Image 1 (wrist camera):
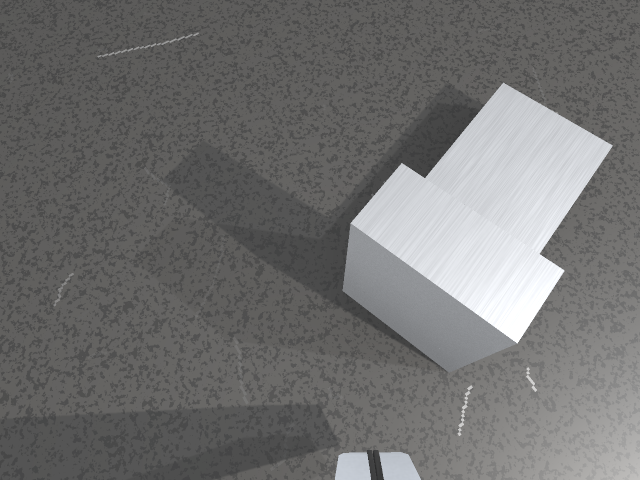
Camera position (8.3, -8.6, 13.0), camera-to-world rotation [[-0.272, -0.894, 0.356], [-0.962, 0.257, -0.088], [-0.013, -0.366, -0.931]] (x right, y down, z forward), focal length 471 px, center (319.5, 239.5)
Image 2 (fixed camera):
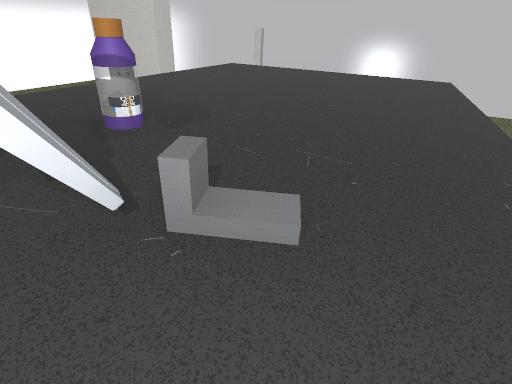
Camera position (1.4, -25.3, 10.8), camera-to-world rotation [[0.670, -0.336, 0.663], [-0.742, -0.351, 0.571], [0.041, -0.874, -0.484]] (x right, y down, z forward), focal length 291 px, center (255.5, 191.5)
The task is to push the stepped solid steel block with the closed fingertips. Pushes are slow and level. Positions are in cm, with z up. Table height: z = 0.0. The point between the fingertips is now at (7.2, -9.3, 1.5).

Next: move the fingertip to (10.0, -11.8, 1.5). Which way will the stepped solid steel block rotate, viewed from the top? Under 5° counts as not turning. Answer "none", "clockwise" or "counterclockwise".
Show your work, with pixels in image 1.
The push goes from (372, 465) to (433, 315).
In image 1, it goes mostly up.
The center of mass is at (465, 234).
The push's line passes through the center of mass.
Pushing up, through the center of mass, slides it with almost no turn.
Answer: none

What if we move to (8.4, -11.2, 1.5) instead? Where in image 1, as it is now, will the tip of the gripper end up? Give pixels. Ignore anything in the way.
(432, 389)

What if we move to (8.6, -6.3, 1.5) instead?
(222, 439)
